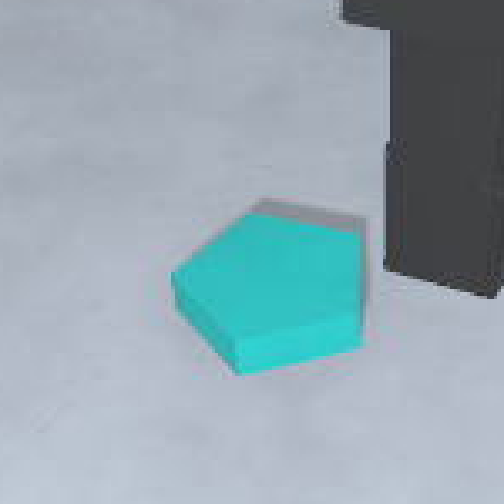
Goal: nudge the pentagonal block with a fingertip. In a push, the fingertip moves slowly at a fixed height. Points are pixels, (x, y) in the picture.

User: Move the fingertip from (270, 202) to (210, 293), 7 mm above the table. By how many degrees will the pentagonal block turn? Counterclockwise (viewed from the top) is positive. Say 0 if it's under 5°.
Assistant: 44
